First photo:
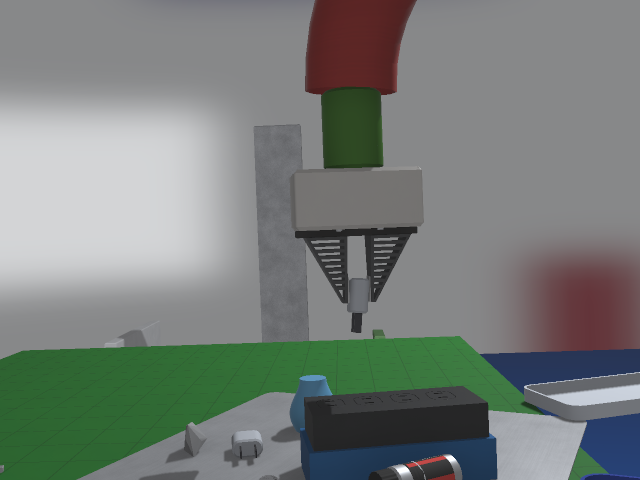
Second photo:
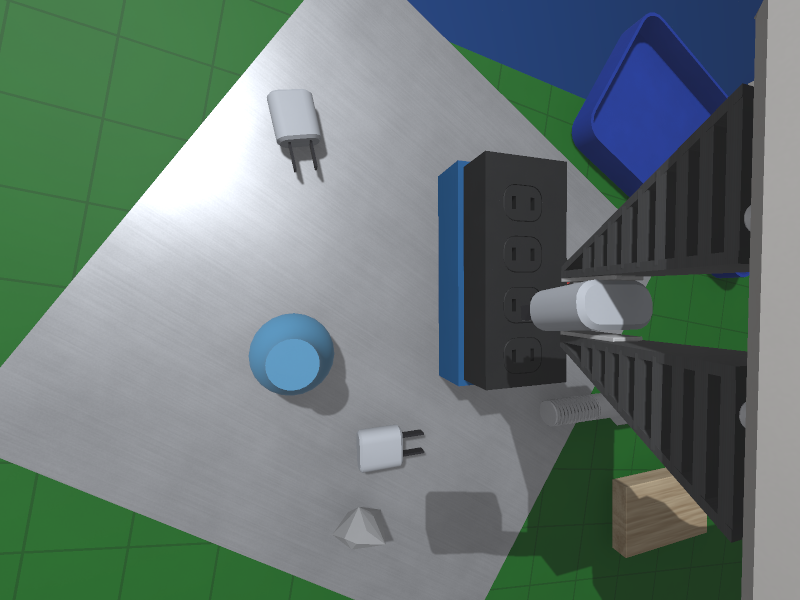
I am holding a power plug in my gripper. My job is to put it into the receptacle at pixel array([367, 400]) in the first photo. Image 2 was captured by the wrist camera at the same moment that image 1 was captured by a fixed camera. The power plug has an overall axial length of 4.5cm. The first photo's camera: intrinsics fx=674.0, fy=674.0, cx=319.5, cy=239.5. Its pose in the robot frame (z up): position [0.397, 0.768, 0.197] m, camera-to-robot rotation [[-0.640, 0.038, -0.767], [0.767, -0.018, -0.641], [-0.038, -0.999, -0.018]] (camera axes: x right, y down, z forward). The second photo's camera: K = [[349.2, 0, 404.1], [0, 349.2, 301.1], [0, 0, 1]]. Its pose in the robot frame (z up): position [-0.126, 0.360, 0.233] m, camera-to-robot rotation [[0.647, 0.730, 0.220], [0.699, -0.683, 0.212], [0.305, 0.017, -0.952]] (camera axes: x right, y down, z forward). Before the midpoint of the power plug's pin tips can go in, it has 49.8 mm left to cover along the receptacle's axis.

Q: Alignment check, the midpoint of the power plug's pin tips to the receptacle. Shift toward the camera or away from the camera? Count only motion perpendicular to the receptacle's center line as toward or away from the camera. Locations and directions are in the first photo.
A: Toward
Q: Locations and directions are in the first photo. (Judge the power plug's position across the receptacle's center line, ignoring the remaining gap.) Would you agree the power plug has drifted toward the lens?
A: No
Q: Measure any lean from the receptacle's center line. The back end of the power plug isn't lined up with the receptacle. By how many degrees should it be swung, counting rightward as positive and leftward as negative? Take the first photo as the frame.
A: -5°
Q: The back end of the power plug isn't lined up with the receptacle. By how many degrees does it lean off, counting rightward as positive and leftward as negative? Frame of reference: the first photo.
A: +5°
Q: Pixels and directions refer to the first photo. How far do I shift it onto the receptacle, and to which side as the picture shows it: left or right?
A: 7.5 mm to the right
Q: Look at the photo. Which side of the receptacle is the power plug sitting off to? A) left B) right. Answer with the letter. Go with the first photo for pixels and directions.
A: A
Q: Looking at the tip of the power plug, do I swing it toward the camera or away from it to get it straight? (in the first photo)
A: Away
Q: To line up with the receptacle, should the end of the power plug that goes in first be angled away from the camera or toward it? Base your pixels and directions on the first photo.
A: away
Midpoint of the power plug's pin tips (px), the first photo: [356, 332]
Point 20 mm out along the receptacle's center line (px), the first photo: [366, 375]
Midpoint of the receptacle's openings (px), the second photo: [523, 305]
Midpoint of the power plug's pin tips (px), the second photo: [535, 313]
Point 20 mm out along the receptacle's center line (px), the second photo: [546, 306]
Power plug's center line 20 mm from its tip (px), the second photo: [565, 310]
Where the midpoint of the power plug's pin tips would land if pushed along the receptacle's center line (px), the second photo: [477, 308]
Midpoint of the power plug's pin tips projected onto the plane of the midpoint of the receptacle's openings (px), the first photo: [358, 391]
